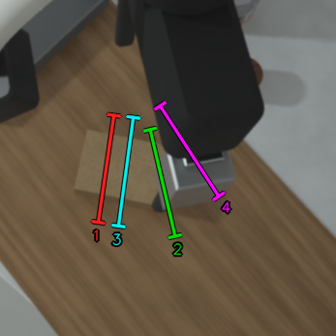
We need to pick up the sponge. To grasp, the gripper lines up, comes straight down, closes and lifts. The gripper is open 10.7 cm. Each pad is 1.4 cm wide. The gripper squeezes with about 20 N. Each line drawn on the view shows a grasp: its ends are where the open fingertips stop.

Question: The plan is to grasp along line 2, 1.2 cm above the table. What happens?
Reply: It's held firmly, and lifts cleanly.
